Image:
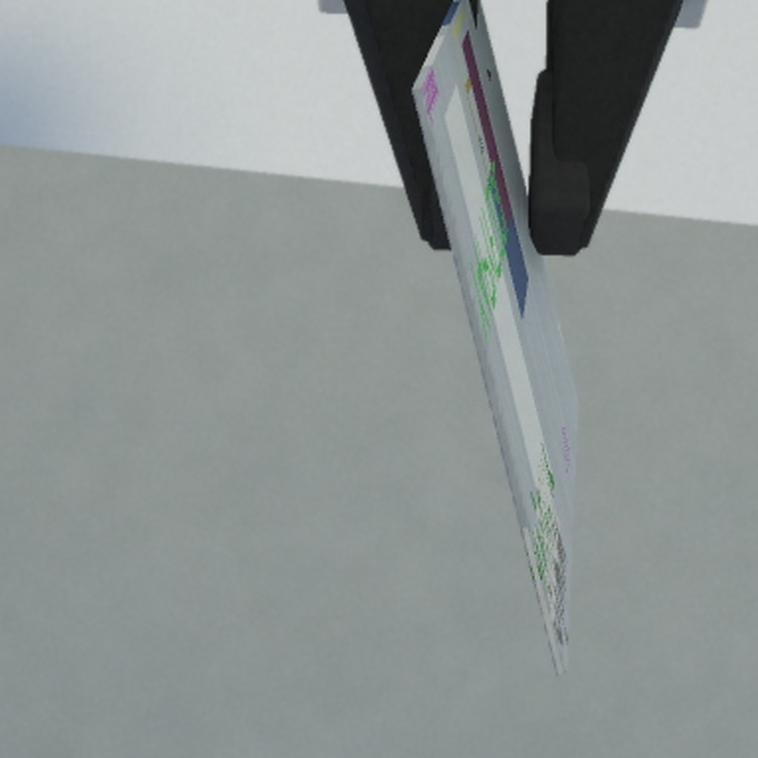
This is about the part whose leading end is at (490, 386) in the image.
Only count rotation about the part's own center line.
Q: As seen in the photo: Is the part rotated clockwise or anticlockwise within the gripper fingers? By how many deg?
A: 16° anticlockwise
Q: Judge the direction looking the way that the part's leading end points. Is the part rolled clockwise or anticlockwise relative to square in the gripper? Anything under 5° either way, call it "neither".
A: clockwise
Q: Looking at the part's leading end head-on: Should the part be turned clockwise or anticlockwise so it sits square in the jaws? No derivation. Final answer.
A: clockwise
